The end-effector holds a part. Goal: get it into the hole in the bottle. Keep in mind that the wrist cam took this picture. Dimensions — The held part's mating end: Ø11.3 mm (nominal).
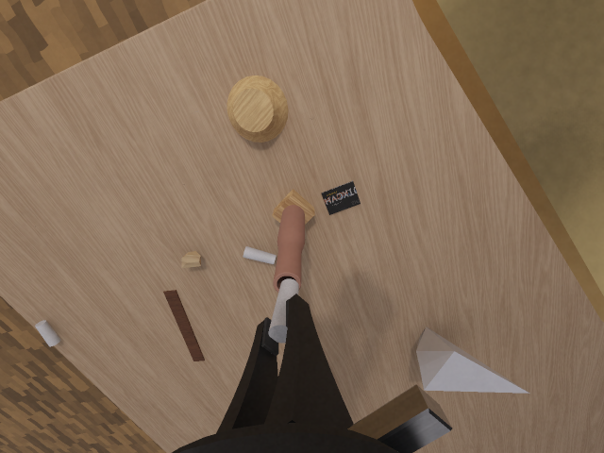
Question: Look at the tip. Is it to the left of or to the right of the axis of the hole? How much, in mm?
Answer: right, 1.6 mm

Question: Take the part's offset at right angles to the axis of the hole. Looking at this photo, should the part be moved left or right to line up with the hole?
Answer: It should be moved left.

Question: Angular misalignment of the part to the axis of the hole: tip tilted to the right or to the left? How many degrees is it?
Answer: right, 4 deg

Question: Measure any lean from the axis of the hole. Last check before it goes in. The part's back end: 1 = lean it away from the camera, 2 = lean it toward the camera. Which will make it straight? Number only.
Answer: 2

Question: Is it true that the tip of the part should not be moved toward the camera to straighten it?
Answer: Yes
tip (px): (289, 285)
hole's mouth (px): (287, 284)
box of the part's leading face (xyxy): [280, 278, 298, 292]
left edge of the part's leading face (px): (280, 284)
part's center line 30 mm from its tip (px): (282, 329)
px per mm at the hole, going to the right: 1.8
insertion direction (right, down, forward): [0.01, -0.42, 0.91]
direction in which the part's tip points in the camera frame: [0.08, -0.47, 0.88]
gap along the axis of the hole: 0.6 mm
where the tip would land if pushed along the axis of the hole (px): (289, 285)
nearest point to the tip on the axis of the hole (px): (287, 285)
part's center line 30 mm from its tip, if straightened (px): (286, 326)
